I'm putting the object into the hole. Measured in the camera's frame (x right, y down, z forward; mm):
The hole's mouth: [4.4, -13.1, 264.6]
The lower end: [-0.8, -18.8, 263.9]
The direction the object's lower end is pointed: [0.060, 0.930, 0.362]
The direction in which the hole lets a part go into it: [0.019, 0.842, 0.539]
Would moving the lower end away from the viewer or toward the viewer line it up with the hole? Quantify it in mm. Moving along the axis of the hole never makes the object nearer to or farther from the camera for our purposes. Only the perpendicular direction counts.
Toward, 2.5 mm
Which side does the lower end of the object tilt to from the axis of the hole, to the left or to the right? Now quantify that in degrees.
Right, 2°
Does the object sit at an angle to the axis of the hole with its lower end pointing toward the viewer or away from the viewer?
Toward
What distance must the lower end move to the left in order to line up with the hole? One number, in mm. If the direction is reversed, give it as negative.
-5.1
